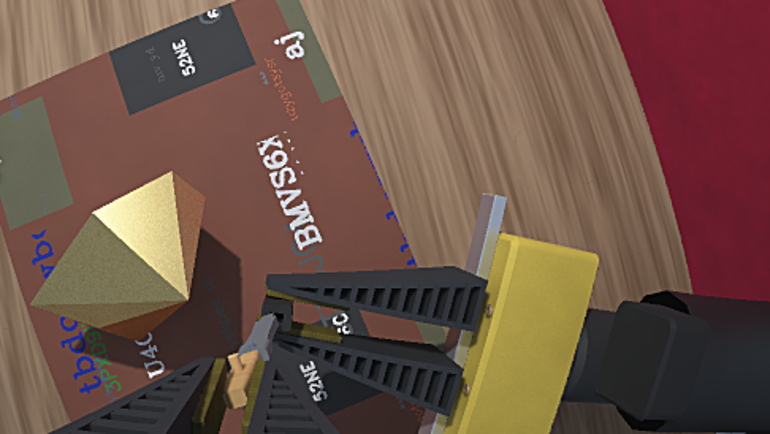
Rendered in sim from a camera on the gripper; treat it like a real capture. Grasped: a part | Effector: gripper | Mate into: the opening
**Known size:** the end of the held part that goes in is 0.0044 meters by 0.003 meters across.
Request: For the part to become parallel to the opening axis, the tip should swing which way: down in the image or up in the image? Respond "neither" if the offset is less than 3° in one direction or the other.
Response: neither
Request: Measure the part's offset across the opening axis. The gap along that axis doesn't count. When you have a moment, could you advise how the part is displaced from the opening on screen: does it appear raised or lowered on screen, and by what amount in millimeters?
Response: Raised, 1.4 mm
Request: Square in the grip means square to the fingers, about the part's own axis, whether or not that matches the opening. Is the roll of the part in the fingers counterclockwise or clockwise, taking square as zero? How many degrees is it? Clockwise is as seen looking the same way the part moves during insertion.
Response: Unclear from this view: somewhere between 3° counterclockwise and 35° counterclockwise. A closer look or another angle would help.
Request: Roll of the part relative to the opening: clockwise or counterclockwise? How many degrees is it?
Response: Unclear from this view: somewhere between 9° counterclockwise and 42° counterclockwise. I'd look again from closer, or from another side.
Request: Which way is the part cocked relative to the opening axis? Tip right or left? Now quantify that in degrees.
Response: Right, 1°
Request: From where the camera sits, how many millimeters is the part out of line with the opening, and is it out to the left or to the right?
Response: 2.1 mm, to the left
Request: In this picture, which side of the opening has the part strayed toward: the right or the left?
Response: It has strayed toward the left.
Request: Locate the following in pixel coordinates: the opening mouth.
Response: (276, 317)
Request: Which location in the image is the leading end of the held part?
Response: (269, 318)
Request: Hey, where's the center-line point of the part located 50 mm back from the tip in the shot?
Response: (253, 356)
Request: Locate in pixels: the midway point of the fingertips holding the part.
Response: (240, 384)
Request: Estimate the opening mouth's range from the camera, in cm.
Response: 21.7 cm
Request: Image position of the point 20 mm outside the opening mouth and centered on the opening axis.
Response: (272, 332)
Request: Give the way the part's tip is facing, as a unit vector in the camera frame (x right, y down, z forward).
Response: [0.04, 0.07, 1.00]
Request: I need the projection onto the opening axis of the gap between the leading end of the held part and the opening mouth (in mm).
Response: 5.9 mm
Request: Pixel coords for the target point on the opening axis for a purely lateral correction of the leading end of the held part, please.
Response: (275, 321)
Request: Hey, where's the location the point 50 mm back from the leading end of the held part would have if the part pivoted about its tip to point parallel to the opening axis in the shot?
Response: (256, 363)
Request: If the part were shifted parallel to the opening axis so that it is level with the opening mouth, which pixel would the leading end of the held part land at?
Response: (270, 314)
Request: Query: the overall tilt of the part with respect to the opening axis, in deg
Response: 2°
